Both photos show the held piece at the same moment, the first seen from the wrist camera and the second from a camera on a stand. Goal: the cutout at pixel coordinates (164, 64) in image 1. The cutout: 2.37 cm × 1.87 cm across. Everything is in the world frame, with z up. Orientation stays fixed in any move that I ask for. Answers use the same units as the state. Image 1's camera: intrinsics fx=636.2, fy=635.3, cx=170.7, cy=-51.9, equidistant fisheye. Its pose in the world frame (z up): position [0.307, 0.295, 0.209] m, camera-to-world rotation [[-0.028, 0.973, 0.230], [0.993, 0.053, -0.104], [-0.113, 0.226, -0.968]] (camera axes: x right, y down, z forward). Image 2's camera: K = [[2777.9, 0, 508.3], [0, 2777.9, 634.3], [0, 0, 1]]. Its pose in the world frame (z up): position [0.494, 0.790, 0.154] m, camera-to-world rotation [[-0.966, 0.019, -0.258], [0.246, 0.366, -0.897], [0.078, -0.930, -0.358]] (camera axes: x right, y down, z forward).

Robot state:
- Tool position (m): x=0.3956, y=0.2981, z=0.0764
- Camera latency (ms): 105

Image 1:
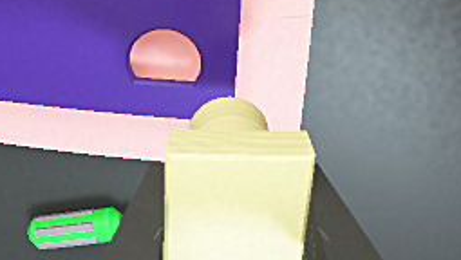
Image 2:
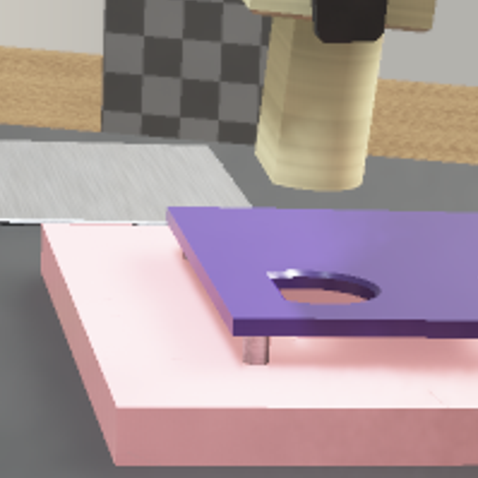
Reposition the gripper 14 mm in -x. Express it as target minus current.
x=-0.0140, y=0.0000, z=0.0000

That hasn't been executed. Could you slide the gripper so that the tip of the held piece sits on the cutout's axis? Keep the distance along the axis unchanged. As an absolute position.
x=0.3871, y=0.2759, z=0.0764
